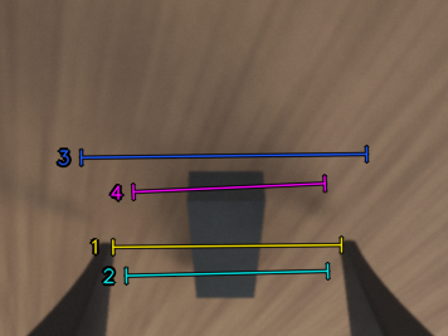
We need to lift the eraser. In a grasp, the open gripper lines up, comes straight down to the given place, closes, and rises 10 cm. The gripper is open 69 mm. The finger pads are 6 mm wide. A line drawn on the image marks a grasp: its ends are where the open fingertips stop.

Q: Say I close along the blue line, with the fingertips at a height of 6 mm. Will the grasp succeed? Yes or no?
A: No
